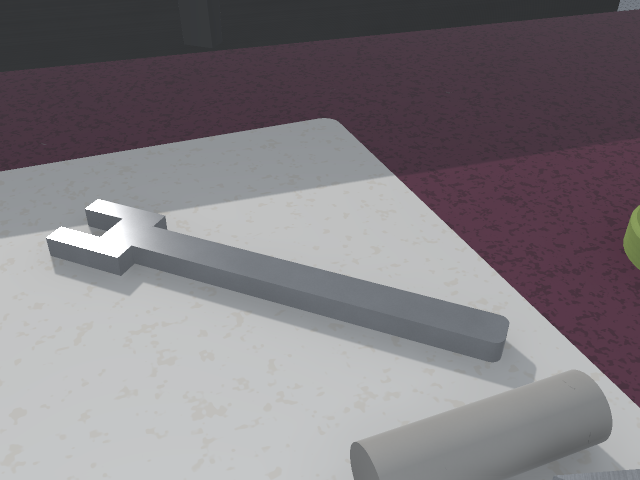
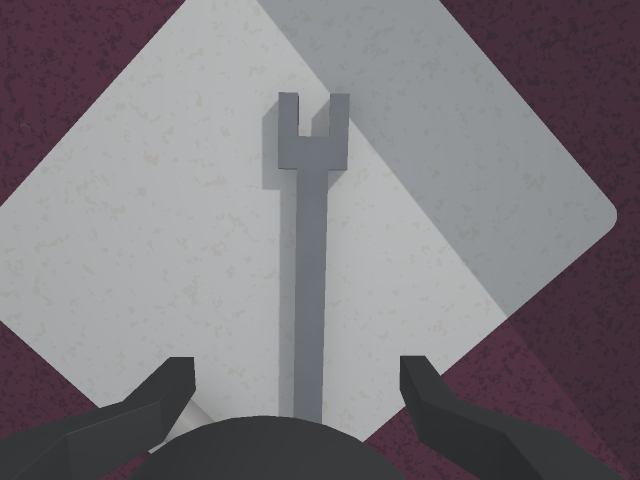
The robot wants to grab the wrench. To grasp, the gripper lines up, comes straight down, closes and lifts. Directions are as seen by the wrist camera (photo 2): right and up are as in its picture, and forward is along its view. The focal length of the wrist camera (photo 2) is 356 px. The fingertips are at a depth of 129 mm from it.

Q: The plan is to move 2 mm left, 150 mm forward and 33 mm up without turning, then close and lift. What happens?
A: It's held firmly, and lifts cleanly.
